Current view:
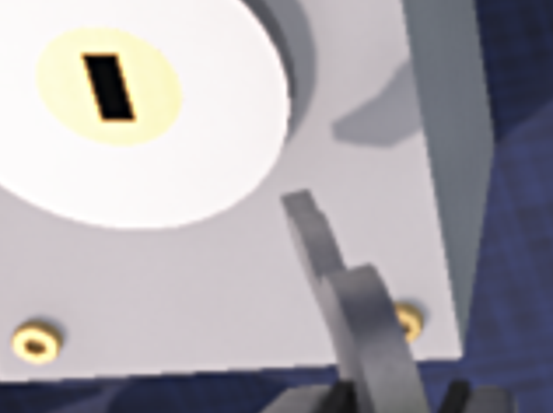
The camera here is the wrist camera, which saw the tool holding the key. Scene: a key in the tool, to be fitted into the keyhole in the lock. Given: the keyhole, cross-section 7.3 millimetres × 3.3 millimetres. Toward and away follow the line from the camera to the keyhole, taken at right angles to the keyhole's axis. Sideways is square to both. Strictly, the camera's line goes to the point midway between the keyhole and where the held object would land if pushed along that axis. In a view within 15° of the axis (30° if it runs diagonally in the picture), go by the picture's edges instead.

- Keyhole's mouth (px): (109, 87)
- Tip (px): (296, 201)
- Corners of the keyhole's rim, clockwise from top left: (79, 53), (118, 51), (137, 121), (100, 122)
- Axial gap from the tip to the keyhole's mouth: 2.4 mm
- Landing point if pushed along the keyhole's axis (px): (300, 186)
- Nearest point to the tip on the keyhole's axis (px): (102, 101)
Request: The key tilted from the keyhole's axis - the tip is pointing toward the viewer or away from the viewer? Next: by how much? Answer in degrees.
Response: Away, 12.8°
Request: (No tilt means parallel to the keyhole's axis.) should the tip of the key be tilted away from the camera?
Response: no
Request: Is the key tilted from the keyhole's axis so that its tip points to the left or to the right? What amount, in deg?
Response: Left, 17.5°
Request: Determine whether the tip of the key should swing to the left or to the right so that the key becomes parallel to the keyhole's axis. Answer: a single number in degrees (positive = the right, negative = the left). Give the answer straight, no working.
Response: 17.5
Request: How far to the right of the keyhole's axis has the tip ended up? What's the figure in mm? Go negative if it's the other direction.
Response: 18.6
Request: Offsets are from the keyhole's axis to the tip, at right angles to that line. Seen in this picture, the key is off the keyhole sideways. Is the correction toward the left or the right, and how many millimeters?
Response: Toward the left, 18.6 mm
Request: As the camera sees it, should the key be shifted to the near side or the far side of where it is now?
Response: the near side
